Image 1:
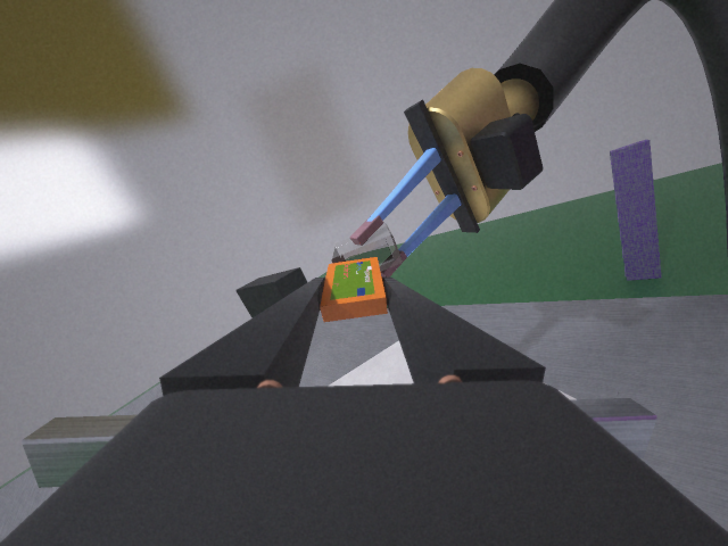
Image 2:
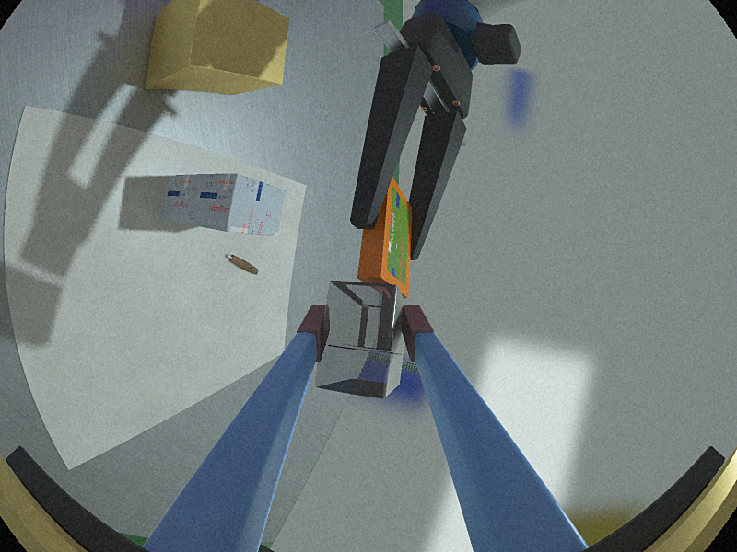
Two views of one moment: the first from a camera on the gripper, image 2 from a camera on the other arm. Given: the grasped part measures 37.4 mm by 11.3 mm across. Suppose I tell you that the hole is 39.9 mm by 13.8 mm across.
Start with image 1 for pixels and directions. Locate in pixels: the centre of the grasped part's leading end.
(354, 266)
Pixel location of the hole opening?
(367, 261)
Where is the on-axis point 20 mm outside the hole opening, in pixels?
(368, 271)
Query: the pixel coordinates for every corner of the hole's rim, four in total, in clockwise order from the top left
(340, 262), (387, 244), (393, 259), (347, 277)
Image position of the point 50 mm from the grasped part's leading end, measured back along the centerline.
(354, 303)
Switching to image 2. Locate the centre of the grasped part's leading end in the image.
(385, 289)
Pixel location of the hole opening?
(375, 297)
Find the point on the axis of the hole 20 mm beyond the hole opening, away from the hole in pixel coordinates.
(380, 256)
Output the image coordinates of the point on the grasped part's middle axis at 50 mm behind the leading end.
(391, 202)
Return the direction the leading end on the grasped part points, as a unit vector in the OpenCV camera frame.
[-0.10, 0.95, -0.31]
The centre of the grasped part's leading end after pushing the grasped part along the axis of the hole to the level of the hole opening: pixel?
(383, 302)
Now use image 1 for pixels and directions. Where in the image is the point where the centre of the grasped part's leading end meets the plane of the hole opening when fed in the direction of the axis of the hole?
(353, 263)
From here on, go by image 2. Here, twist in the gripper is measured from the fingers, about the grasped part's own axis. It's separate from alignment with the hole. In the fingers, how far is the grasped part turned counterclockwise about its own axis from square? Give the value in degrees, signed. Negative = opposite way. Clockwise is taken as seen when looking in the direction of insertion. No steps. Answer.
+9
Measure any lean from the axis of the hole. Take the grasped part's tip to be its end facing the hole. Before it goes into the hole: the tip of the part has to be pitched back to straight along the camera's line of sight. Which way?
Away from the lens
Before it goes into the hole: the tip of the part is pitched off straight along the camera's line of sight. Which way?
Toward the lens
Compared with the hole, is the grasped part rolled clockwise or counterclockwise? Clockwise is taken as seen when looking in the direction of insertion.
Clockwise
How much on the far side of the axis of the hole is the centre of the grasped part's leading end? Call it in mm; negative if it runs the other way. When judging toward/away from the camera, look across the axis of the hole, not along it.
+10
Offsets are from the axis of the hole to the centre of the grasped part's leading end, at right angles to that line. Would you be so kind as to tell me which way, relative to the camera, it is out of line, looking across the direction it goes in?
Away from the camera
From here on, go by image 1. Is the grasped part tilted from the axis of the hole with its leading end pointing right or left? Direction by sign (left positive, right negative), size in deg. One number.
-1
